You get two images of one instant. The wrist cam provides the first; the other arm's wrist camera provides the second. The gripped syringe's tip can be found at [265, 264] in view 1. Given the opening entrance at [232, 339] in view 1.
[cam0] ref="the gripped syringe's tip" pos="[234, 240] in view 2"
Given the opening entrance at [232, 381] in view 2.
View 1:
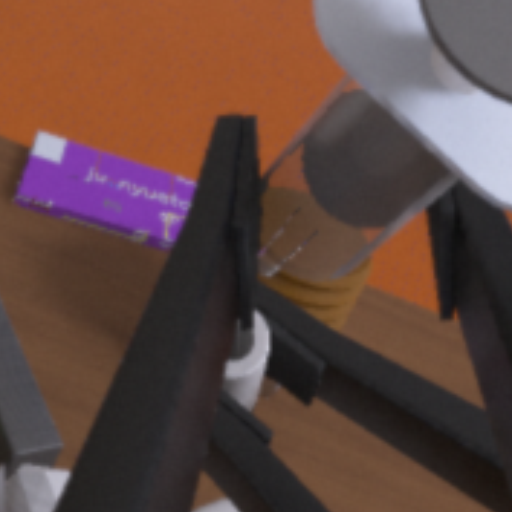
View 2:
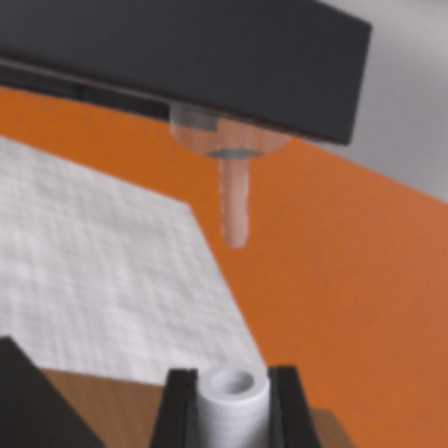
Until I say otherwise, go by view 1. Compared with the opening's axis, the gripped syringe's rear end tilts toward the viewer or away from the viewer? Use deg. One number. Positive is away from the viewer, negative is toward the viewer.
-7

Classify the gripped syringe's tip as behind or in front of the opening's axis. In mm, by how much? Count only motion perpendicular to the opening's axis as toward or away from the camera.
In front, 0.6 mm

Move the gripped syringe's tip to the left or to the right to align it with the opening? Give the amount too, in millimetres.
Left, 3.0 mm

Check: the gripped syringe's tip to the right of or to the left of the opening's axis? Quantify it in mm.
Right, 3.0 mm
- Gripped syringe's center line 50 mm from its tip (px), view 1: [382, 144]
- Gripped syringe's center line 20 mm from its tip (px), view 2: [233, 142]
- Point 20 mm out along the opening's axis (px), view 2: [230, 284]
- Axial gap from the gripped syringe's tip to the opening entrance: 29.7 mm
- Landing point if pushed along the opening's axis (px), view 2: [238, 390]
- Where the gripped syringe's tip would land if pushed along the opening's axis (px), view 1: [248, 345]
